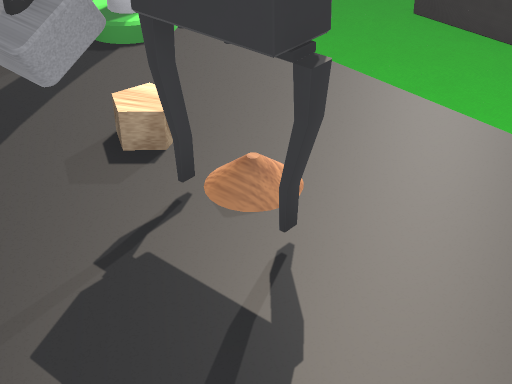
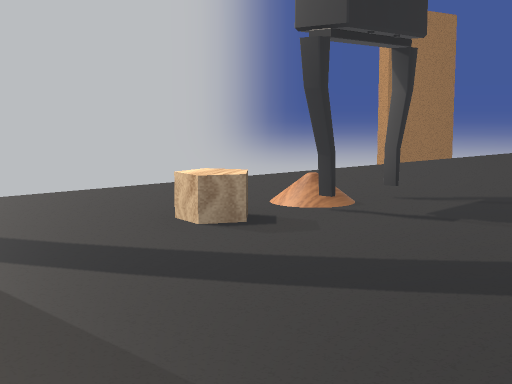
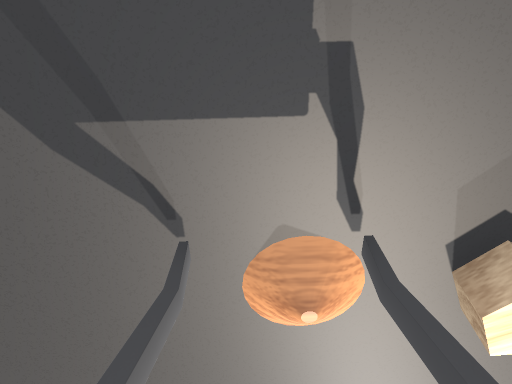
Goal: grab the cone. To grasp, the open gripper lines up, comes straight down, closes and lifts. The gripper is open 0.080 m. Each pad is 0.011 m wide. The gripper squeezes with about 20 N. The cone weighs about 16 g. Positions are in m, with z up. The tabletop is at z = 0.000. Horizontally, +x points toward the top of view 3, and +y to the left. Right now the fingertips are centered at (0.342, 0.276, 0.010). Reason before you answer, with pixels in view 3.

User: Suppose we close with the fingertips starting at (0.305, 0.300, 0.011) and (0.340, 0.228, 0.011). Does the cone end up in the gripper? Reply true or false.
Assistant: Open fingertips: (226, 307) and (378, 252)
Their height above the table: 0.011 m
Way in: clear.
The fingers overlap it by 0.007 m from their tips.
They meet a corner or a slope.
That's too steep for friction to hold.
Answer: false
